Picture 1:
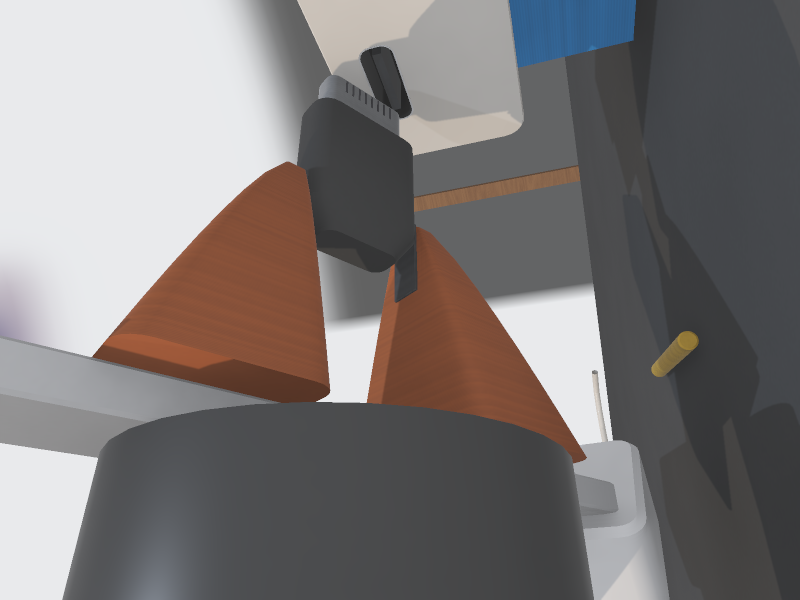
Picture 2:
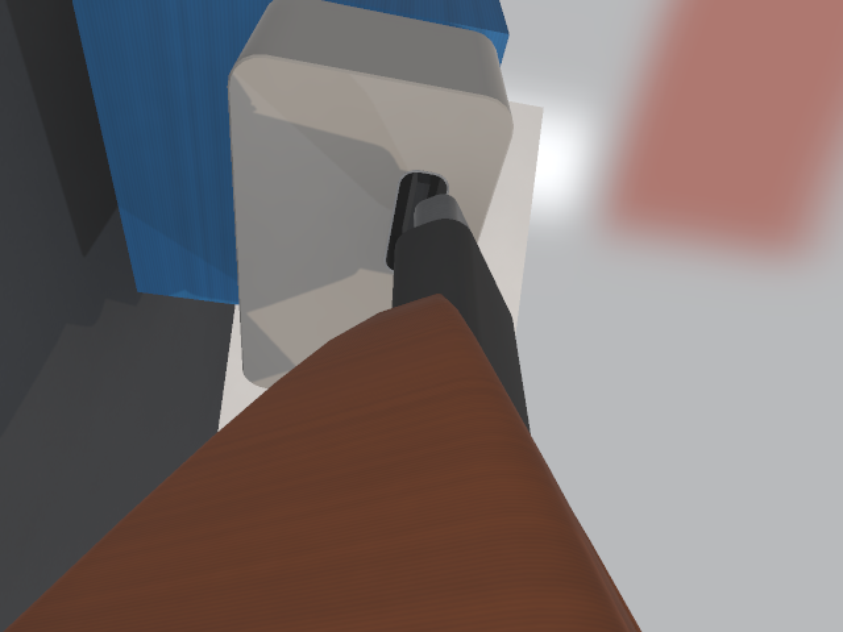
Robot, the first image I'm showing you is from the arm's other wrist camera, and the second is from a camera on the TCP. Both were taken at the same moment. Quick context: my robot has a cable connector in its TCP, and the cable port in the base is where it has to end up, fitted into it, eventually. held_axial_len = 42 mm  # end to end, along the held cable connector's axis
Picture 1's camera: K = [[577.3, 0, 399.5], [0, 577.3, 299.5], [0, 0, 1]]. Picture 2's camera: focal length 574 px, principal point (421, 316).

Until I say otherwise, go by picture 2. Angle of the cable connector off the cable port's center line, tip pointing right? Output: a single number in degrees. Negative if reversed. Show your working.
Tip at (454, 244)
10 mm back along its center line: (457, 285)
If it were straight, that would be at (457, 285)
The difference has a component of 0.0 px right
At about 6.63 px/mm, that's 0.0 / 6.63 = 0.0 mm
Its rear end leans asin(0.0 / 10) = 0° that way
Answer: 0
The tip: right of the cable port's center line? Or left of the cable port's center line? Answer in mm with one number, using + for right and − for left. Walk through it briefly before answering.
Tip at (454, 244), cable port at (414, 226)
Gap along the axis ≈ 3.4 mm
Pushed straight in, it lands at (453, 231)
Its miss has a component of 38.8 px right
Scale that way ≈ 5.99 px/mm
Offset = 38.8 / 5.99 = 6.5 mm
Answer: +6.5
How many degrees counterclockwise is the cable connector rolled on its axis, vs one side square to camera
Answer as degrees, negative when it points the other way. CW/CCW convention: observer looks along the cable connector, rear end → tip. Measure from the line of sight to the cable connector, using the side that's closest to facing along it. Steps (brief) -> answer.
Across its tip, its midline runs from (435, 250) to (474, 237)
Square to the camera, that would run from (433, 245) to (475, 242)
So it's rolled about 19° counterclockwise
Answer: +19
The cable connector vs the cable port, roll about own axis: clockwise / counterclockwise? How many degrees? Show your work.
Across its tip, its midline runs from (435, 250) to (474, 237)
Matched to the cable port, that would run from (433, 241) to (475, 247)
So it's rolled about 35° counterclockwise
Answer: counterclockwise, 35°
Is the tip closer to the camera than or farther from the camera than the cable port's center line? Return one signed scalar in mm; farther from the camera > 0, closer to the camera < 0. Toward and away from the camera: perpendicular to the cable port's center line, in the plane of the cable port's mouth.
+1.2
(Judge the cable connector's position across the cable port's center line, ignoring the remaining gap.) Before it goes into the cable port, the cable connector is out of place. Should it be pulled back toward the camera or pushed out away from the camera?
Pulled back
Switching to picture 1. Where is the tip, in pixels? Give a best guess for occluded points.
(360, 103)
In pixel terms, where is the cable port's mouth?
(387, 85)
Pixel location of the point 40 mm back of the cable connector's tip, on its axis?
(354, 244)
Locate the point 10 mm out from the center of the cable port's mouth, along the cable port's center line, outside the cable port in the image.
(387, 116)
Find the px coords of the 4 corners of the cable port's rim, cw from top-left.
(356, 52), (389, 43), (414, 115), (385, 122)
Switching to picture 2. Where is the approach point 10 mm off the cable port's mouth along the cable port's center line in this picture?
(414, 265)
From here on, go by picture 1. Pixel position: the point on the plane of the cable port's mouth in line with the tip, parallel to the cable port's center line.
(360, 93)
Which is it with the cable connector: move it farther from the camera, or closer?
Move it closer to the camera, 2.4 mm.
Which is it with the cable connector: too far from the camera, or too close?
Too far from the camera, 2.4 mm.
